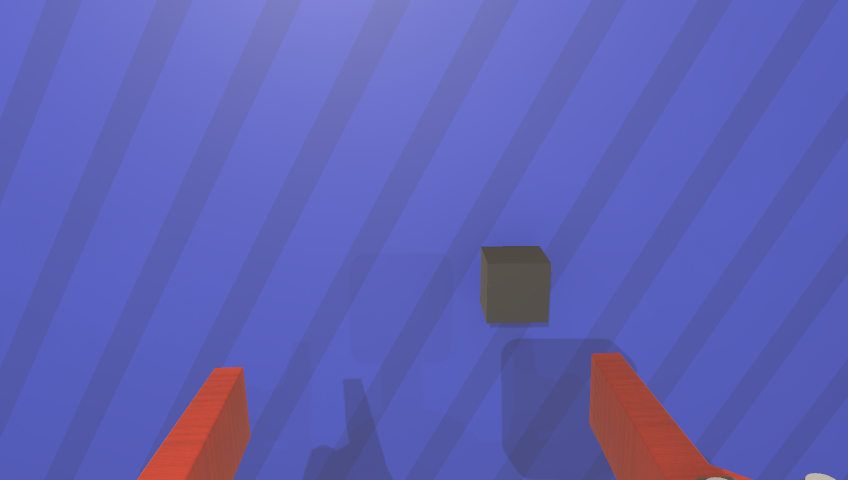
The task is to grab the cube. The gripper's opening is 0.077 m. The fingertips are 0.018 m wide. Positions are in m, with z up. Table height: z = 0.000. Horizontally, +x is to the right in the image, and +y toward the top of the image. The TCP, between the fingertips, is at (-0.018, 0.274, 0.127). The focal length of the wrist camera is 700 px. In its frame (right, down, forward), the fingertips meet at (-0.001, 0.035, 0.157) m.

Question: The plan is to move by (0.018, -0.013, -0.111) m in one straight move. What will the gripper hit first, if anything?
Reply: Nothing
